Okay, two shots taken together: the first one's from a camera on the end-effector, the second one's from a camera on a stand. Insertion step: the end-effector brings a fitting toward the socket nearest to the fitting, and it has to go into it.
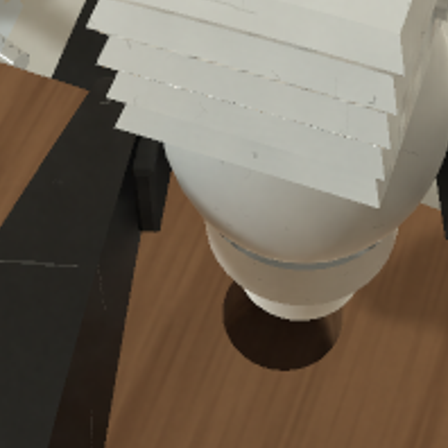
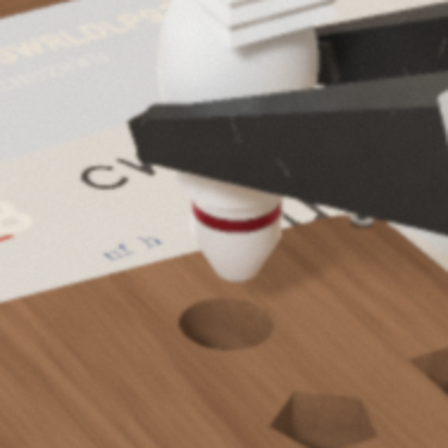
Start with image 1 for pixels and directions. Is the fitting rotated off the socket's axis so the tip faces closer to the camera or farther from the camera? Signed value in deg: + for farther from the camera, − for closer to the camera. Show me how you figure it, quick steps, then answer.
Tip at x=299, y=286
50 mm back along its center line: x=307, y=71
If it were straight, that would be at x=345, y=71
The difference has a component of 6.9 px closer to the camera
At about 8.73 px/mm, that's 6.9 / 8.73 = 0.8 mm
Its back end leans asin(0.8 / 50) = 1° that way, so its tip points farther from the camera
=> 1
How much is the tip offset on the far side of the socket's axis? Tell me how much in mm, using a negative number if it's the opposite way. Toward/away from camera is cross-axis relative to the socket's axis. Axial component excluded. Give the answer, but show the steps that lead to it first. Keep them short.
Image 1: tip at x=299, y=286, socket at x=283, y=313
Image 2: tip at x=236, y=268, socket at x=226, y=323
Let g be the gap along the axis, d the offset away from image 1's camera, and s the offset to the right in image 1
s ≈ 1.5 mm
In image 1 it looks 4.1 mm out along the axis: 0.37 g + 0.93 d - 0.01 s = 4.1
In image 2 it looks 10.6 mm out along the axis: 0.83 g + 0.42 d + 0.36 s = 10.6
Solving: g = 12.4 mm, d = -0.5 mm
=> -0.5
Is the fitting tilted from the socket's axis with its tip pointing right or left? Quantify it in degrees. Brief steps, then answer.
Tip at x=299, y=286
50 mm back along its center line: x=307, y=71
If it were straight, that would be at x=345, y=71
The difference has a component of 38.1 px left
At about 10.95 px/mm, that's 38.1 / 10.95 = 3.5 mm
Its back end leans asin(3.5 / 50) = 4° that way, so its tip points right
=> right, 4 degrees
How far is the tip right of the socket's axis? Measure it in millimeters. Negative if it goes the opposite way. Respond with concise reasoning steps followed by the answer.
Tip at x=299, y=286, socket at x=283, y=313
Gap along the axis ≈ 12.3 mm
Pushed straight in, it lands at x=292, y=317
Its miss has a component of 10.1 px right
Scale that way ≈ 6.63 px/mm
Offset = 10.1 / 6.63 = 1.5 mm
=> 1.5
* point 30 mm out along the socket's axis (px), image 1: x=300, y=223
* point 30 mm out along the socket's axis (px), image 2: x=233, y=189
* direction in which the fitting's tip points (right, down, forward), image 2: [-0.02, 0.79, 0.61]
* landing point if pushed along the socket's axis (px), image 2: x=233, y=322
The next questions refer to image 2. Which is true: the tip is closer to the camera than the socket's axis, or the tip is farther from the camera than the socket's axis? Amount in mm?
farther, 0.7 mm
